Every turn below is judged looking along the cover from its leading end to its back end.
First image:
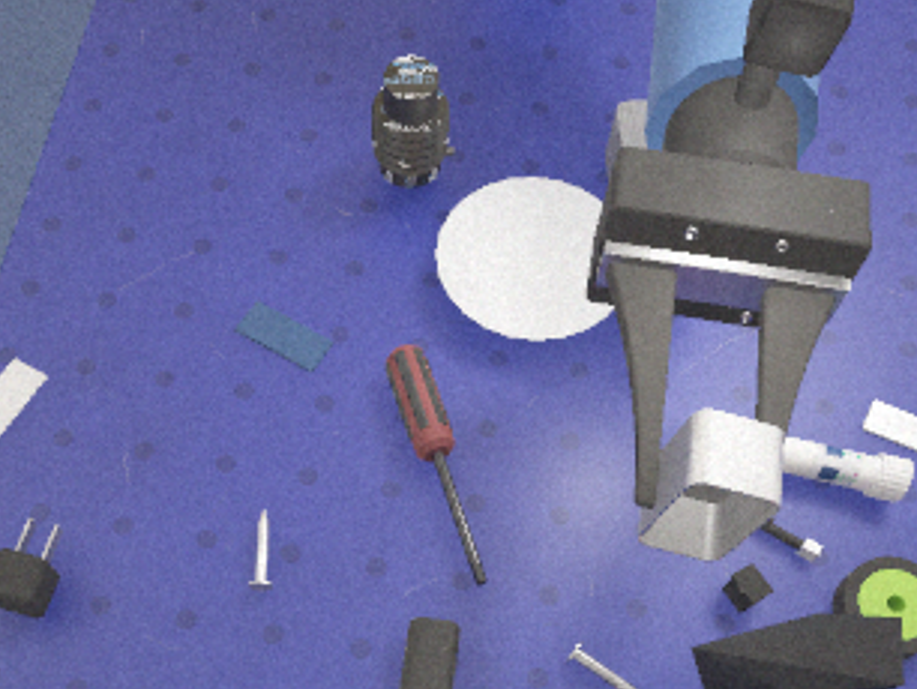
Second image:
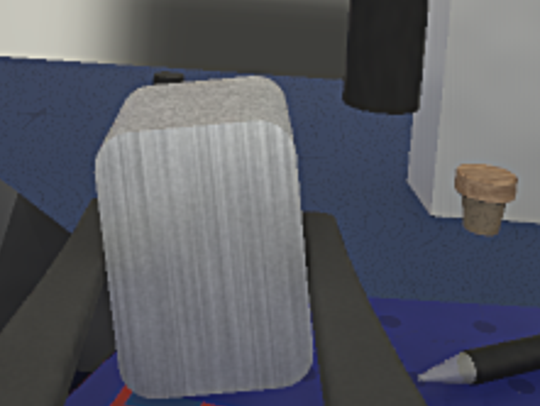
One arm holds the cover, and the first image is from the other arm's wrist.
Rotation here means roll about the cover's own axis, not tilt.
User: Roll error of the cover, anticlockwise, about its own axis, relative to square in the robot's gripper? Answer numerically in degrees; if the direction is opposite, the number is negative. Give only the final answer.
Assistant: -10
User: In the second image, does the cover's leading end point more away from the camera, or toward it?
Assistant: away
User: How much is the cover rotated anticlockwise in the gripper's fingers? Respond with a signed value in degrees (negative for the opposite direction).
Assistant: -10
